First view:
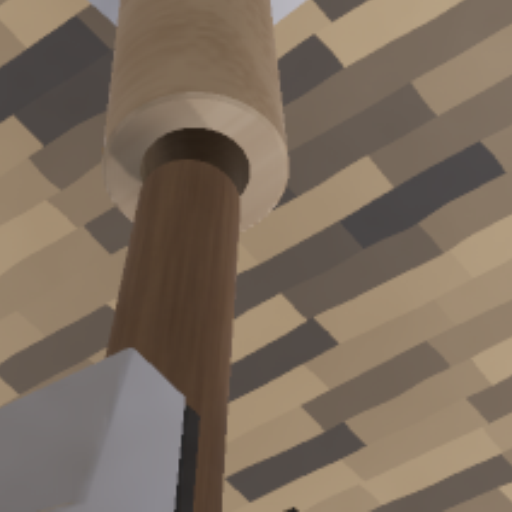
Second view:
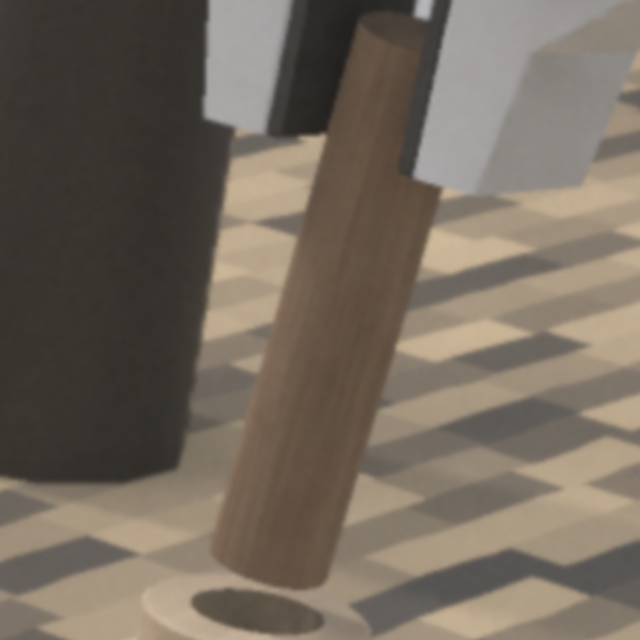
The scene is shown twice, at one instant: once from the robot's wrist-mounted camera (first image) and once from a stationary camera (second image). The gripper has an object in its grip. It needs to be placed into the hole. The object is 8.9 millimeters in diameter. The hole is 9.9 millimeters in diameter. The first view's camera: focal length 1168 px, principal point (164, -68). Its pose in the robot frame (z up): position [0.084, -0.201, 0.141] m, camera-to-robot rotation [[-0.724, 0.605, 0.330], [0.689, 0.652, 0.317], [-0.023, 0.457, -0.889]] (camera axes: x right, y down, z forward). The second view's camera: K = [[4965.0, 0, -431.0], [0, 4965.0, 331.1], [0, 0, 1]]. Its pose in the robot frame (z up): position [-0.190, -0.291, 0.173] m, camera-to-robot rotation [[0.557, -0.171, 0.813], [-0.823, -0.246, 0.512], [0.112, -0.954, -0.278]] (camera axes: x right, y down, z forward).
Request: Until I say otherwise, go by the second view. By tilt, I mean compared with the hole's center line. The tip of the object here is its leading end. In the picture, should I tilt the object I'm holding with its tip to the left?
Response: No
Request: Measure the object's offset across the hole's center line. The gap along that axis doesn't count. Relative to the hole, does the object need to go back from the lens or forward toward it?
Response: Forward toward the lens, 0.7 mm.
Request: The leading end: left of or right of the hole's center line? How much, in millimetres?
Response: 0.2 mm right
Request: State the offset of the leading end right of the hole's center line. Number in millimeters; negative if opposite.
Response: 0.2
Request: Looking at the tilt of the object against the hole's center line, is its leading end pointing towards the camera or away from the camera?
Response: Away
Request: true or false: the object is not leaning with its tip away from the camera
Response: false
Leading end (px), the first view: (189, 204)
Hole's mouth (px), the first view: (195, 172)
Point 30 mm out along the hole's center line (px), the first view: (195, 459)
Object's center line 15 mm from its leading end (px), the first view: (174, 316)
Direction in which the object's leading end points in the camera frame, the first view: [0.10, -0.35, 0.93]
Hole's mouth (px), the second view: (257, 611)
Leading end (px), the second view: (268, 562)
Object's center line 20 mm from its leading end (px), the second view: (340, 313)
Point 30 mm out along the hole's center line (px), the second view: (320, 217)
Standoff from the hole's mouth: 3.7 mm
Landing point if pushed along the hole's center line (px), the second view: (261, 609)
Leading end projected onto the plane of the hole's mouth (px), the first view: (189, 176)
